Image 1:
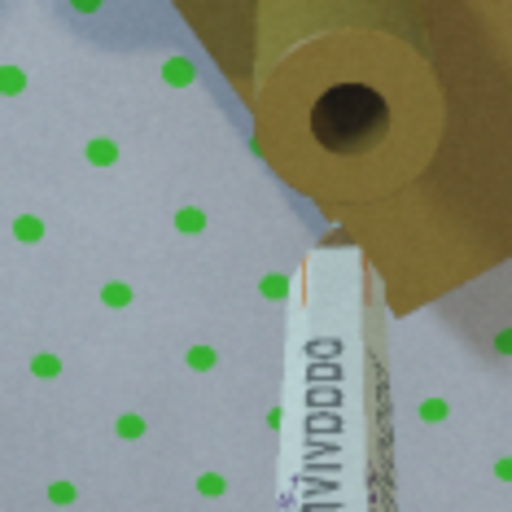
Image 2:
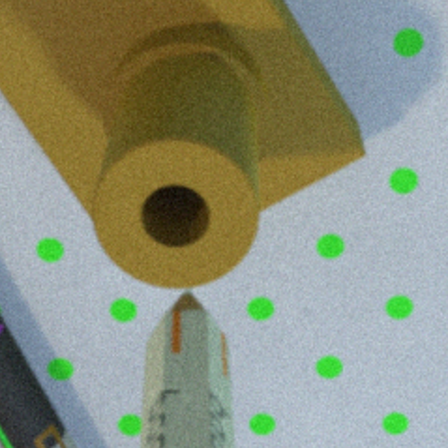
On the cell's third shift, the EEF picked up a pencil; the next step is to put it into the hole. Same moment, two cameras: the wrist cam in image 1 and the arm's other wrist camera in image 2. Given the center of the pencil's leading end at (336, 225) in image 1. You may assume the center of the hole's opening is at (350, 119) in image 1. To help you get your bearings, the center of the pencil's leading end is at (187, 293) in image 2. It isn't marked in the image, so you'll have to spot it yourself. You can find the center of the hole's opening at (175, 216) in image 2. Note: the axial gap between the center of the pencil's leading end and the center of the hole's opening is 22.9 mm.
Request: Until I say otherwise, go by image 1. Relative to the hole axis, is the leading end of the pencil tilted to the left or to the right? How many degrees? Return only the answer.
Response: 2° right

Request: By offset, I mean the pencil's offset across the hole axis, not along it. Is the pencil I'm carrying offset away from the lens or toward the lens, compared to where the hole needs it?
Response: It's offset away from the lens.

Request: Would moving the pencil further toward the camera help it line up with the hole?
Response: Yes

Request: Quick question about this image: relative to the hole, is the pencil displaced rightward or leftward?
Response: It's displaced leftward.

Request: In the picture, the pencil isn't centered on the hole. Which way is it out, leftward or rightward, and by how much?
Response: Leftward, 3 mm
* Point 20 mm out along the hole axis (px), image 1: (360, 200)
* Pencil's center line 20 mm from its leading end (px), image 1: (336, 338)
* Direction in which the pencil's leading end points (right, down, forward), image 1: [0.00, -0.37, 0.93]
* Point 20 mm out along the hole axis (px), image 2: (167, 290)
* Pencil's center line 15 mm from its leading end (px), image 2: (187, 362)
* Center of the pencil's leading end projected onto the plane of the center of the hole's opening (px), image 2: (194, 208)
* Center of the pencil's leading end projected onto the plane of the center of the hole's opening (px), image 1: (328, 129)
